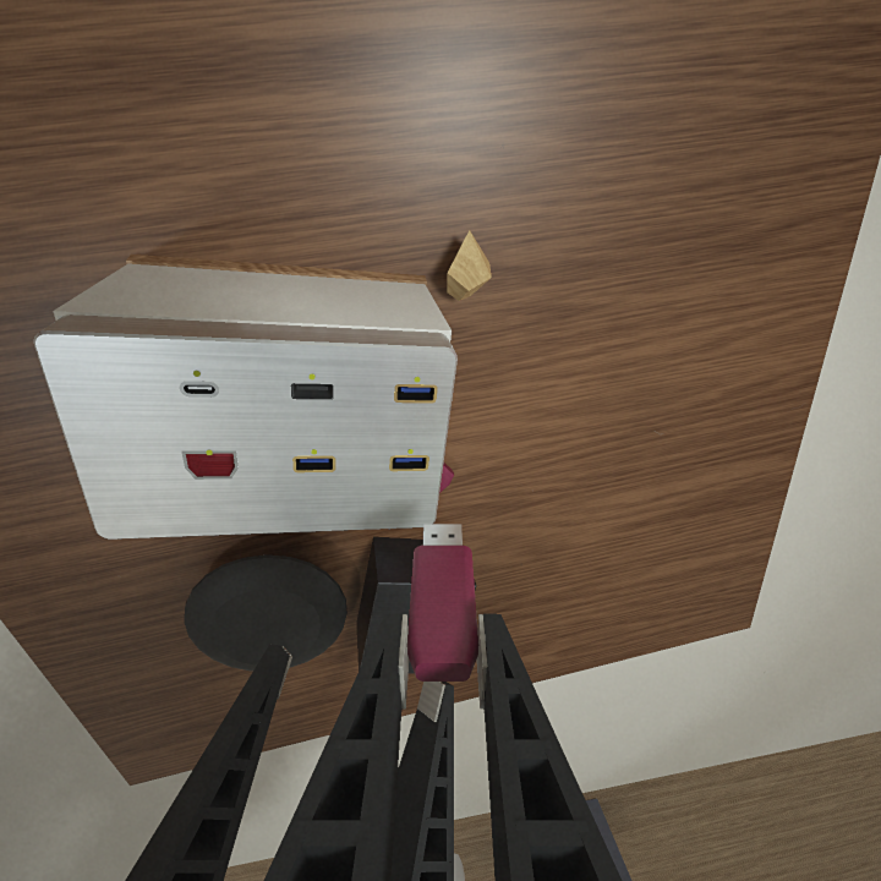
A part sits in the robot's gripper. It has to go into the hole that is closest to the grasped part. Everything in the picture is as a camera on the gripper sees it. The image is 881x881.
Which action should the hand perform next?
Tilt the part's back end 10 degrees to the right and 4 degrees further from the camera, pivoting on its leading end. Twist it 6 degrees clockwise, as seen from its back end. Move the part 0.006 m to the left and 0.007 m nearer to the camera. Then push it straight in.

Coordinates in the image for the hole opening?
(409, 463)

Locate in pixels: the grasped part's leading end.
(442, 529)

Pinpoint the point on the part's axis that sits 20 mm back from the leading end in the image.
(442, 575)

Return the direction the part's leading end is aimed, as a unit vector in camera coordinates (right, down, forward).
[0.00, -0.50, 0.86]

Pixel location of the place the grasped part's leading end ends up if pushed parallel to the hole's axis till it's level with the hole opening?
(428, 474)
